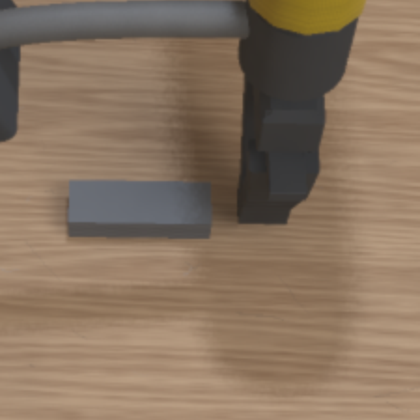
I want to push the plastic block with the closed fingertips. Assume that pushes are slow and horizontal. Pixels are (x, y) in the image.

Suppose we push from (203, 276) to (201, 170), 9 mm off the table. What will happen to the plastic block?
It slides, and turns counterclockwise by about 55° (seen from above).
